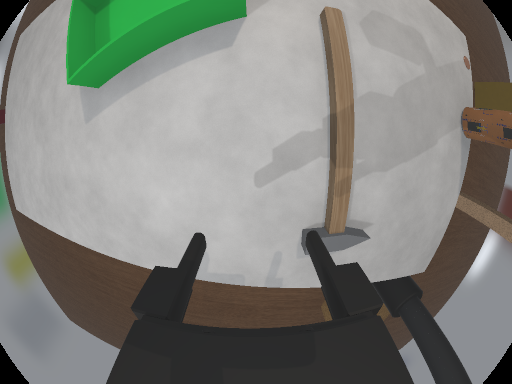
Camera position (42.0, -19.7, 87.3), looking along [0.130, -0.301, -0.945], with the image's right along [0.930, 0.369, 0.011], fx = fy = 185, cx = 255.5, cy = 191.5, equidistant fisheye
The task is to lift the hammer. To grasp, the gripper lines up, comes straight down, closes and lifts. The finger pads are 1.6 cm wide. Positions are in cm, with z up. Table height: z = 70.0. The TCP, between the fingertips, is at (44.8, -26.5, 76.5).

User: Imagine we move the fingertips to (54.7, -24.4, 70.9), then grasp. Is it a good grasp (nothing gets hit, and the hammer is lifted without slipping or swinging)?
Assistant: Yes.

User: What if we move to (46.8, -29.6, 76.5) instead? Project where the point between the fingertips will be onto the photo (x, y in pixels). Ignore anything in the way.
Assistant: (264, 276)

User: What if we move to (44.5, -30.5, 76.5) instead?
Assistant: (234, 276)
